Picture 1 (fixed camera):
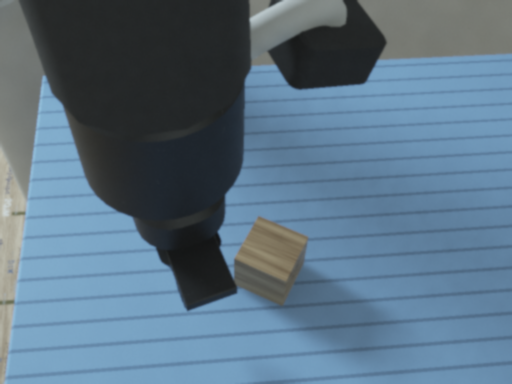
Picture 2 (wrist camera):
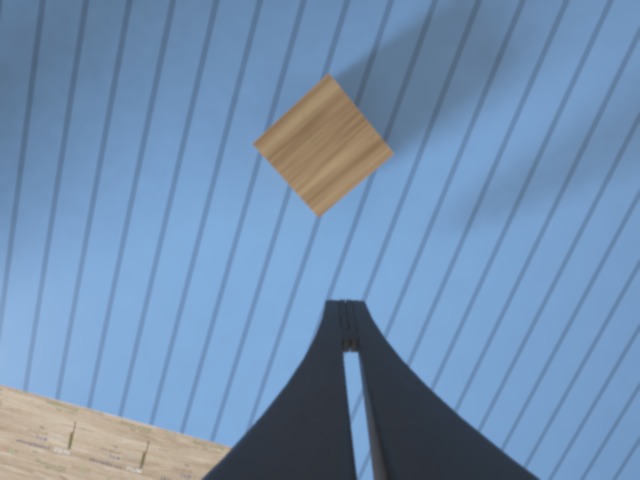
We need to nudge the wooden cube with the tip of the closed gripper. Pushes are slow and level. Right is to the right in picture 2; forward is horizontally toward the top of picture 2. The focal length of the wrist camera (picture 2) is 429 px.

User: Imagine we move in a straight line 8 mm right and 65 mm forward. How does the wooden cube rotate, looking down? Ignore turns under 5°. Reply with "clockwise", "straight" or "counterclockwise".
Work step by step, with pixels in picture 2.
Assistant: The push goes from (345, 304) to (369, 134).
In picture 2, it goes mostly up.
The center of mass is at (323, 145).
The push's line passes right of the center of mass.
Pushing up, right of the center of mass, turns it counterclockwise.
Answer: counterclockwise
